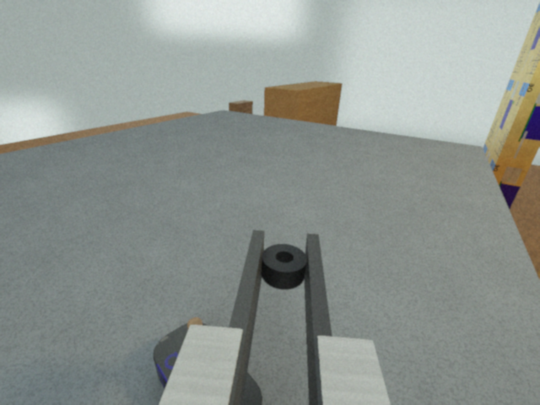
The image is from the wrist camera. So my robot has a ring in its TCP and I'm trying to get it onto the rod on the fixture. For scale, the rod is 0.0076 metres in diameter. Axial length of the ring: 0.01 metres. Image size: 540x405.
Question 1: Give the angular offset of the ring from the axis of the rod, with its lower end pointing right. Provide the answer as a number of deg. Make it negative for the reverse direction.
-1

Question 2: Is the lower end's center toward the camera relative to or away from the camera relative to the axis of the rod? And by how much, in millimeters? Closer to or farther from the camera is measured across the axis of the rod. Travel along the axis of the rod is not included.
toward, 9.7 mm

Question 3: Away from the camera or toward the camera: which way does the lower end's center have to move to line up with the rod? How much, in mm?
away, 9.7 mm

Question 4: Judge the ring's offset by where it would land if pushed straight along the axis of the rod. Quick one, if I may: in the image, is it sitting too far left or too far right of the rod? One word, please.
right

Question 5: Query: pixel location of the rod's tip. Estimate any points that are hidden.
(194, 321)

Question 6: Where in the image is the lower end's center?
(282, 274)

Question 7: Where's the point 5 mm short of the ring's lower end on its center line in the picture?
(283, 265)

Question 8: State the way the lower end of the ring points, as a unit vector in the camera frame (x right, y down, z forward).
[-0.06, 0.89, 0.45]

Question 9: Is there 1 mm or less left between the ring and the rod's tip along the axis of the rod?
no

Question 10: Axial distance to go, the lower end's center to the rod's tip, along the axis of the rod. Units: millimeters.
36.6 mm

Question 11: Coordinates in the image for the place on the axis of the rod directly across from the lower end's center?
(187, 265)

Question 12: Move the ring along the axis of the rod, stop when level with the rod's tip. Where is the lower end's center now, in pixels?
(278, 329)

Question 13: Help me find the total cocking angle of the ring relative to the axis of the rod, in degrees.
1°
